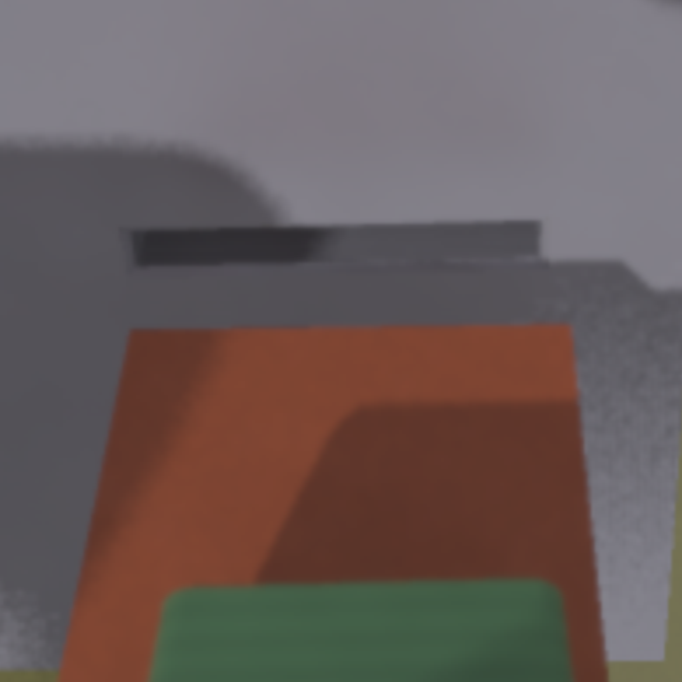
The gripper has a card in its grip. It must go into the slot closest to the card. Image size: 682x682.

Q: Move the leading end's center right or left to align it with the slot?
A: left

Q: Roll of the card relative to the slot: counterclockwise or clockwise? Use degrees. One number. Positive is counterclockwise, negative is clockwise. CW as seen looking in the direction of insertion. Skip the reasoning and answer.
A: 0

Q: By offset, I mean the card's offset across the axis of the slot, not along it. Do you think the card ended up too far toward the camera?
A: Yes

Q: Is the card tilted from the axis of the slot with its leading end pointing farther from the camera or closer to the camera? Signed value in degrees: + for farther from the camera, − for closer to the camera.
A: -9

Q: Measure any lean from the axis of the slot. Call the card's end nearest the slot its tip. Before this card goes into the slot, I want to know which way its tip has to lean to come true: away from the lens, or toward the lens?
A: Away from the lens

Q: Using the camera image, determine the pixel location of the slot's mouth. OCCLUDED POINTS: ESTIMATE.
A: (335, 249)

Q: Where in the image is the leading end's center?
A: (350, 336)

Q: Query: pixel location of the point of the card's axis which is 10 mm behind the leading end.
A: (341, 514)

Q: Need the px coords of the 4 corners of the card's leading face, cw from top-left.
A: (130, 326), (570, 321), (569, 345), (136, 349)

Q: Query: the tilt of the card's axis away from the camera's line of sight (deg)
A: 55°

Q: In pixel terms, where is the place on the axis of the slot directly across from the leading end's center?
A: (328, 347)

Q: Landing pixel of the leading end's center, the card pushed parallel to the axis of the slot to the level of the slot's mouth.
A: (355, 238)

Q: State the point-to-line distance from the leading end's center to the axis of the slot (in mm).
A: 1.5 mm
